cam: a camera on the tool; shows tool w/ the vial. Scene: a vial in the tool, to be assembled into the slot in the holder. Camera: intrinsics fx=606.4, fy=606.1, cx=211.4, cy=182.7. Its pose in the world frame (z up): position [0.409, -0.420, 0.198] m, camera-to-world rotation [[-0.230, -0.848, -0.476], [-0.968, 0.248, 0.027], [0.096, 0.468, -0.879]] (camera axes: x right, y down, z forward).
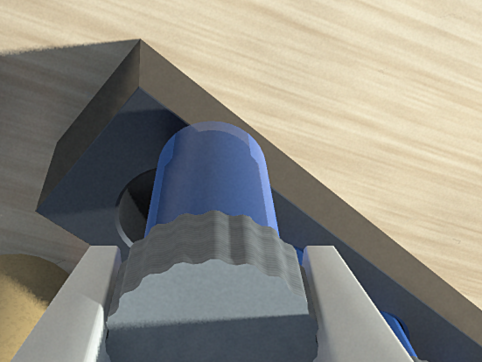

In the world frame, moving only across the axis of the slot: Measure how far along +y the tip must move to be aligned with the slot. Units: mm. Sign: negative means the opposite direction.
15
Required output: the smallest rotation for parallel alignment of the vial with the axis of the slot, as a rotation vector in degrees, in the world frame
[5, -2, 0]
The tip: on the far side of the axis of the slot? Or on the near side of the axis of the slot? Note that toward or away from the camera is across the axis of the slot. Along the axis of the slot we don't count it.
near side
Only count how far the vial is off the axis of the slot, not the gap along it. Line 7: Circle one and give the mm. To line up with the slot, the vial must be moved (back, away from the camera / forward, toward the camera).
Back, away from the camera, 19 mm
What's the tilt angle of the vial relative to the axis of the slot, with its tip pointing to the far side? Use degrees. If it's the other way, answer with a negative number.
1
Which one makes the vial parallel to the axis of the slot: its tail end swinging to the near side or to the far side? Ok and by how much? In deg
far side, 1 degree
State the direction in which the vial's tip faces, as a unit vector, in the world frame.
[-0.03, -0.09, -1.00]
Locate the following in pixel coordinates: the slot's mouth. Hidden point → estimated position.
(169, 215)
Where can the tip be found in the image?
(211, 170)
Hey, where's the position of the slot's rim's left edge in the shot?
(119, 222)
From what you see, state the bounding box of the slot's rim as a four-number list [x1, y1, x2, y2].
[118, 169, 220, 257]
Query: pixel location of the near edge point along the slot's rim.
(163, 170)
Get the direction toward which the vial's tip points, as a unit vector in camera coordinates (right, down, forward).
[0.00, -0.46, 0.89]
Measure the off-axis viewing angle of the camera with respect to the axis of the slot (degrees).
31 degrees
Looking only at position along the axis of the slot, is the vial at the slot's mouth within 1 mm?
no
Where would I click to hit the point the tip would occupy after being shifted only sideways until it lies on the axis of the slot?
(171, 237)
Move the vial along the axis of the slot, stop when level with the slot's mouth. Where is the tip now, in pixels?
(207, 151)
